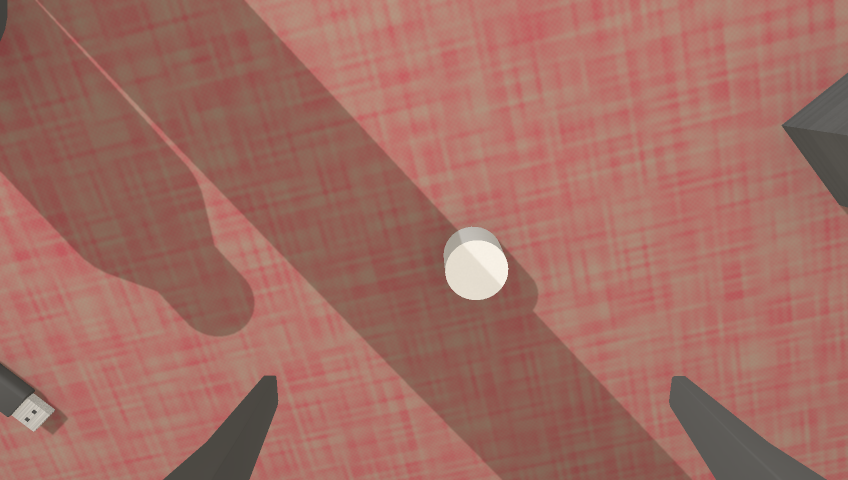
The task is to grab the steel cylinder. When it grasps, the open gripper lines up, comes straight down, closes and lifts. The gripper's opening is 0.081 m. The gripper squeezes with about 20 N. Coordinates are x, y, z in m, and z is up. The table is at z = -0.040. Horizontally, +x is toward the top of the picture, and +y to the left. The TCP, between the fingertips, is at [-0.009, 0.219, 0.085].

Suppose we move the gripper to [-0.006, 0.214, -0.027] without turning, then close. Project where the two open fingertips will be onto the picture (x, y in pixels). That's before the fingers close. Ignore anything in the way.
[360, 234] and [569, 234]

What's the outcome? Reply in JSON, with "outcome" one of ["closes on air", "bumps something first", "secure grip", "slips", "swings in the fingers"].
{"outcome": "slips"}

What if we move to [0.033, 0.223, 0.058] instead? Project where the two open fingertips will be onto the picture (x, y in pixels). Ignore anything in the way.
[274, 167] and [626, 167]

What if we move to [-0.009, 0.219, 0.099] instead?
[259, 427] and [700, 428]
